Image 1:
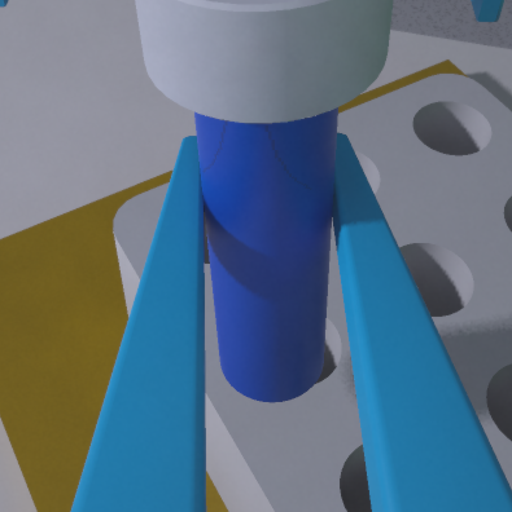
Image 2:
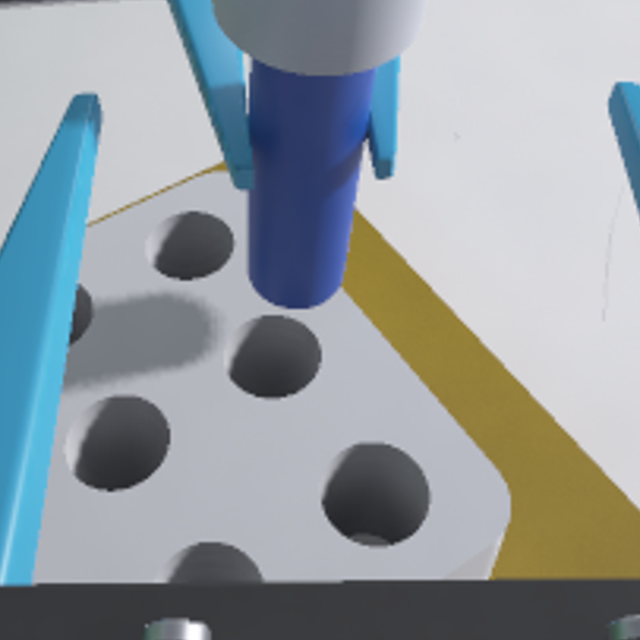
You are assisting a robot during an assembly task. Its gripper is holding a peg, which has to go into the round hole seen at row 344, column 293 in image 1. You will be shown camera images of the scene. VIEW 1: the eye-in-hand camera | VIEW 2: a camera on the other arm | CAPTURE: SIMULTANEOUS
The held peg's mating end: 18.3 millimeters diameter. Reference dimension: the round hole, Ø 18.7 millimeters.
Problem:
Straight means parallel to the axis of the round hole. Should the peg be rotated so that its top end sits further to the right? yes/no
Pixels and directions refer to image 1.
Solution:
yes
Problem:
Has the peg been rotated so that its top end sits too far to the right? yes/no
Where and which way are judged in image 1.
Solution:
no
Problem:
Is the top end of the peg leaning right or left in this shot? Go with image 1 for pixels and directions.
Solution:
Left.
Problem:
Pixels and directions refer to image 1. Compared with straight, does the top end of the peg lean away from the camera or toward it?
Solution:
away
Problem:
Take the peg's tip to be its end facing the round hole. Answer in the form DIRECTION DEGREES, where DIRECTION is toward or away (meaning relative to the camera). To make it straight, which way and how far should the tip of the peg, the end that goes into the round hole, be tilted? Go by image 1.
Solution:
away 5
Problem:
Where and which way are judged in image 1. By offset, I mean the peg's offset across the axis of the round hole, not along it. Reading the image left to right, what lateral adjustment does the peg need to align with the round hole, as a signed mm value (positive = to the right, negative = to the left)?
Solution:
+3.9 mm
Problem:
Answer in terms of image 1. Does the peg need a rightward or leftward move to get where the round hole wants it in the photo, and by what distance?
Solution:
Rightward, 3.9 mm
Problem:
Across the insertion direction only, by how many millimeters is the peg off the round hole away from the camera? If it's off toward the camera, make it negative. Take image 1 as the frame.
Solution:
-10.9 mm
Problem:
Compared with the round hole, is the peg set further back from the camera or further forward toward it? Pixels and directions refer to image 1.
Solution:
Further forward
